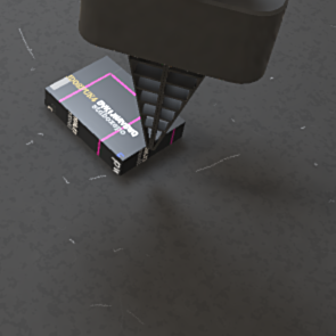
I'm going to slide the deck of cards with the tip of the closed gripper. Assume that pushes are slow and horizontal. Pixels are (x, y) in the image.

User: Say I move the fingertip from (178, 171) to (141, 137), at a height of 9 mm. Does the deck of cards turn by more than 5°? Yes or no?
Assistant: No
